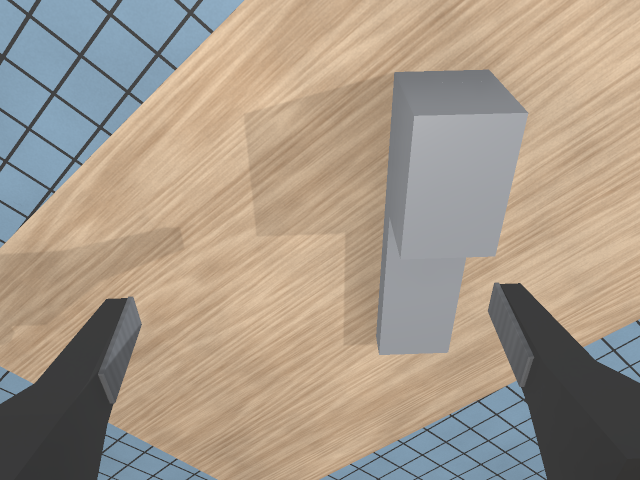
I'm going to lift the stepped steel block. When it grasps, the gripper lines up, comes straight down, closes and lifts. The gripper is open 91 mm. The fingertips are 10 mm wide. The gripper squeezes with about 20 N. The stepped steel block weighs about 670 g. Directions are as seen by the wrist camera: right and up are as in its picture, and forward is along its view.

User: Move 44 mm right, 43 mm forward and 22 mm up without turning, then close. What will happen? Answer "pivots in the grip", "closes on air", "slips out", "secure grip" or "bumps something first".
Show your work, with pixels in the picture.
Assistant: Open fingertips: [311, 229] and [577, 219]
Their height above the table: 27 mm
Way in: clear.
The fingers overlap it by 10 mm from their tips.
Width at the pads: 31 mm
Once gripped, the pads press on it head-on.
Weight: about 670 g
Center of mass: [435, 208], 1 mm horizontally from the middle of where it's gripped
The pads can hold that.
Answer: secure grip

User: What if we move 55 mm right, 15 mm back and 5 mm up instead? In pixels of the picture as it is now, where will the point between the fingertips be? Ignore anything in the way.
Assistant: [552, 290]

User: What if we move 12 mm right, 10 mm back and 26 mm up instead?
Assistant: [366, 201]

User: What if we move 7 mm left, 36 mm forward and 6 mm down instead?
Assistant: [293, 307]

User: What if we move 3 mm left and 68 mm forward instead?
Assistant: [308, 282]

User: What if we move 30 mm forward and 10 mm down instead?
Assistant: [315, 324]

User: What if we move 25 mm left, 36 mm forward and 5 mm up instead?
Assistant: [240, 273]

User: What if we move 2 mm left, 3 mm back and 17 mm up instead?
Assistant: [308, 238]

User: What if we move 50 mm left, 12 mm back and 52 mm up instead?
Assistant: [102, 88]
